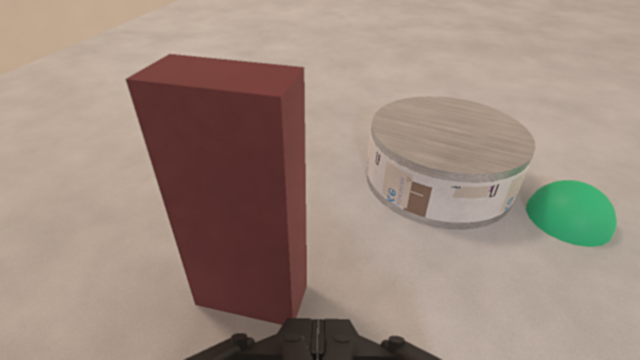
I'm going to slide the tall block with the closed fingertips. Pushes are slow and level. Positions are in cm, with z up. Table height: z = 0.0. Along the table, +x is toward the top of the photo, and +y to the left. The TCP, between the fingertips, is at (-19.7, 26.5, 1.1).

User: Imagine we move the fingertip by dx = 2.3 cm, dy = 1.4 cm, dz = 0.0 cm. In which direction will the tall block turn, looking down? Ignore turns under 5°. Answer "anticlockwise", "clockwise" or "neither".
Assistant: anticlockwise

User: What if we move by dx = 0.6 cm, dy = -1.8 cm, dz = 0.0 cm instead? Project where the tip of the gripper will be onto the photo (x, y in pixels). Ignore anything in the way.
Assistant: (368, 333)
